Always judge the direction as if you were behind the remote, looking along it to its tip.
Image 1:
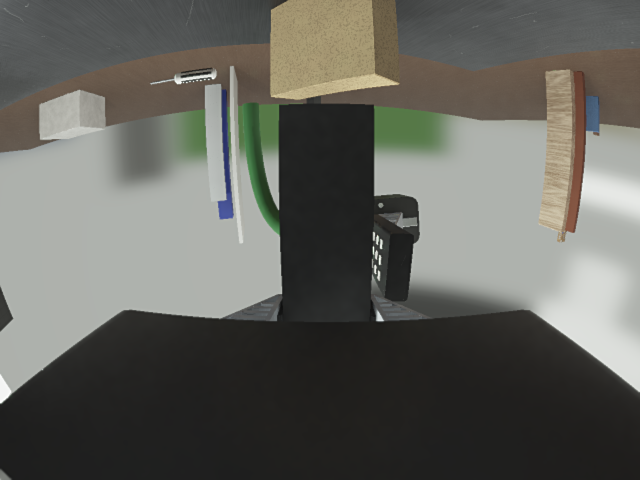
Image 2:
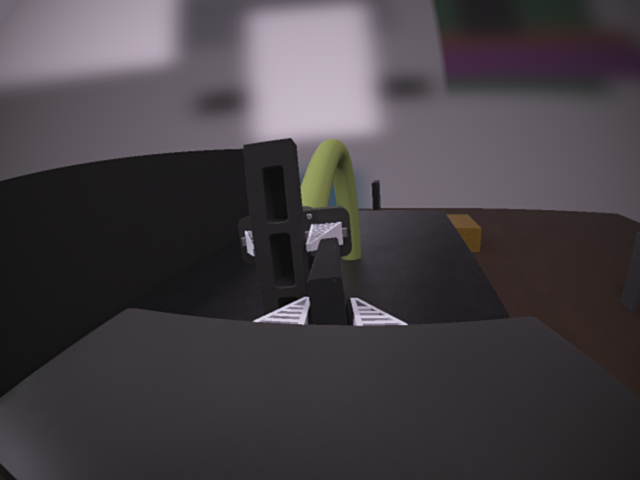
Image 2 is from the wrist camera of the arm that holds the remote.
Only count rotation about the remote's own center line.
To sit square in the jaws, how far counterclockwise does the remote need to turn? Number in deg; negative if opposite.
-8
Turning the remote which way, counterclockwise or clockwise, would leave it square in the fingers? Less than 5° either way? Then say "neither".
clockwise
